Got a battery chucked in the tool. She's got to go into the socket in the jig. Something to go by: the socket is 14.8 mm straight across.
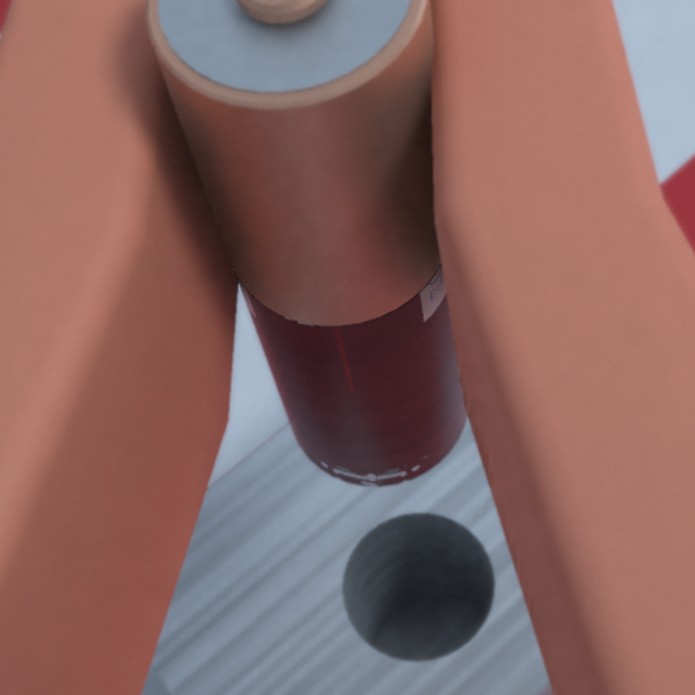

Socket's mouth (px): (418, 584)
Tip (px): (378, 402)
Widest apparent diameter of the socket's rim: 153 px
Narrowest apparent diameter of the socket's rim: 147 px
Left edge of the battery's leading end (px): (291, 425)
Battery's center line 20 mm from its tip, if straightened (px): (343, 266)
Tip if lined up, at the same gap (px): (375, 431)
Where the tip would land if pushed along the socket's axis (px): (420, 559)

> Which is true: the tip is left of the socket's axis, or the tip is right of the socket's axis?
Right

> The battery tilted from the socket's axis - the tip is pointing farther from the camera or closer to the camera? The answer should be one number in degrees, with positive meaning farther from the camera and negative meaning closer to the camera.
3

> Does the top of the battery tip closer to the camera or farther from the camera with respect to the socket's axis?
Closer

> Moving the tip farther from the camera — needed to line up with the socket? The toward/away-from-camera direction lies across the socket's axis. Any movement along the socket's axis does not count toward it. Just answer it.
No

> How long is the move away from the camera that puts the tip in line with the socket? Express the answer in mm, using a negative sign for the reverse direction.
-2.4
